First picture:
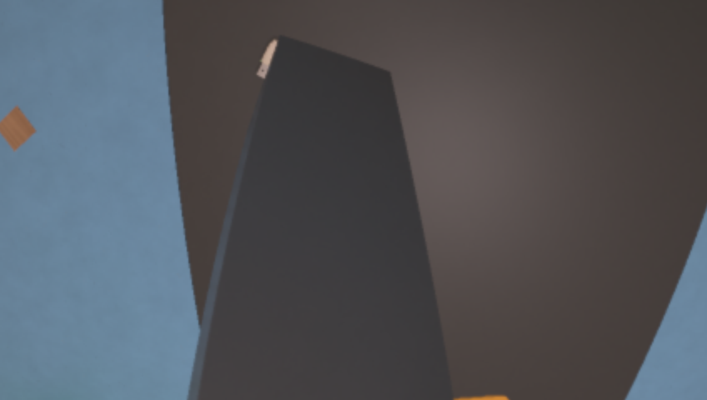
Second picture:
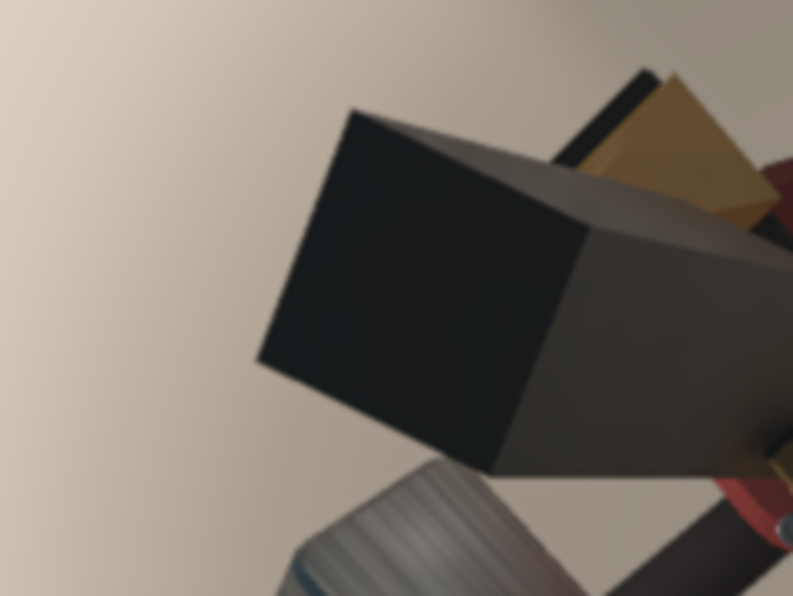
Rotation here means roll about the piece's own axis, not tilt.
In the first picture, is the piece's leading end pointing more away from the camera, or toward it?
Away

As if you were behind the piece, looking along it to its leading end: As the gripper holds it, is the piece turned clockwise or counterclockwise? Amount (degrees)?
23 degrees clockwise

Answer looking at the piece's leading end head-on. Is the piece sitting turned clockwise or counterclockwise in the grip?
Counterclockwise

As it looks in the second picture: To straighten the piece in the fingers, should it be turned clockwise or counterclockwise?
Clockwise
